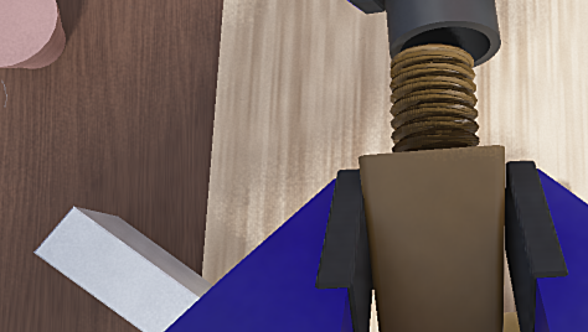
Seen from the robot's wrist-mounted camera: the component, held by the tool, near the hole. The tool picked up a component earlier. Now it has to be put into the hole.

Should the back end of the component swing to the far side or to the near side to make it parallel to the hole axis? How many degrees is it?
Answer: 1 deg to the near side
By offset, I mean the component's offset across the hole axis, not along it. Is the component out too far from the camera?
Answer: No
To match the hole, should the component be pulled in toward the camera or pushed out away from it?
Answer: Pushed out
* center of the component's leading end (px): (431, 62)
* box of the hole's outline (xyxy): [400, 26, 490, 69]
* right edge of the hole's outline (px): (490, 44)
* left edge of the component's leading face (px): (392, 64)
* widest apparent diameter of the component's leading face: 78 px
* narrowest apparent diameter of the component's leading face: 34 px
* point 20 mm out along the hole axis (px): (457, 148)
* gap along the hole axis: 3 mm
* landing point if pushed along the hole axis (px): (430, 47)
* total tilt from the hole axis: 3 deg
